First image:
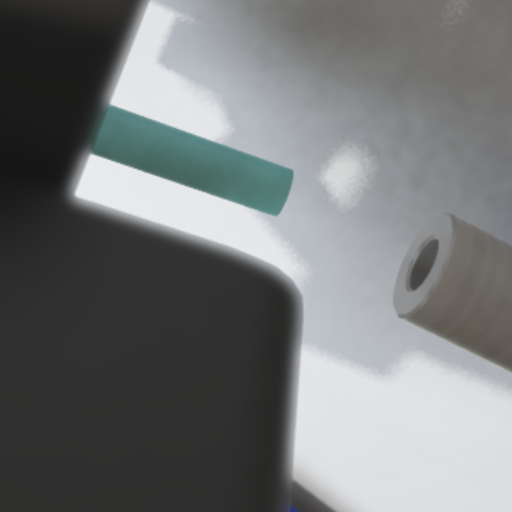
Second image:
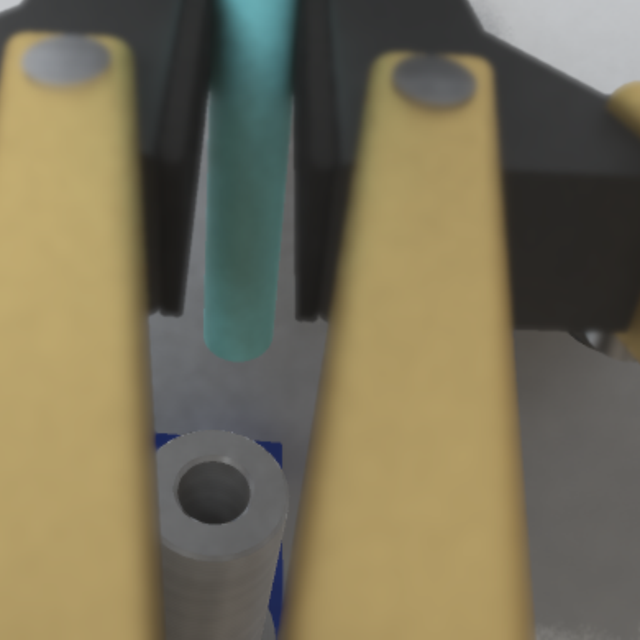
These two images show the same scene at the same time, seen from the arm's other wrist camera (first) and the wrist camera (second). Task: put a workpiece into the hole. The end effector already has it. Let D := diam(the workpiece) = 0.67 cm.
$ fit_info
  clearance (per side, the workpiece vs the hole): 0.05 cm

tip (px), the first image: (283, 192)
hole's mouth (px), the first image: (421, 263)
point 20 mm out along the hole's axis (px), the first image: (296, 198)
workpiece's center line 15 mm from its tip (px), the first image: (176, 155)
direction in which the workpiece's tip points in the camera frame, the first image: [0.90, 0.35, 0.26]
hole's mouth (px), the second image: (214, 488)
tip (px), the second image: (238, 333)
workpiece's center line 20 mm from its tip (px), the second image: (247, 173)
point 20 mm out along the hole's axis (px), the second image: (236, 347)
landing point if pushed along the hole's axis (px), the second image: (214, 489)
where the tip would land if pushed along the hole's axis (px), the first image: (421, 263)

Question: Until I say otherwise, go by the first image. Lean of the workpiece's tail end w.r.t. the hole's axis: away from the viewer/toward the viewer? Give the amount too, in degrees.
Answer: 2 deg toward

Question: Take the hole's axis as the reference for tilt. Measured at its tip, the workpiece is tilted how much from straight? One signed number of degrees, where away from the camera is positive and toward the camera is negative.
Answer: +2°

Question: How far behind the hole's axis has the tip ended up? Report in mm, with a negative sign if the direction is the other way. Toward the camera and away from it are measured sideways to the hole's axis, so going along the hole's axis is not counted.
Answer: 0.0

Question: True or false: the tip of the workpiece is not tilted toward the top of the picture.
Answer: False

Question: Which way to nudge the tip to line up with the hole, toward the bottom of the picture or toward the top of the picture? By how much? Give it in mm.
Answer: 0.0 mm

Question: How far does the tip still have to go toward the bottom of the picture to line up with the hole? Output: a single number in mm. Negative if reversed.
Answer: 0.0
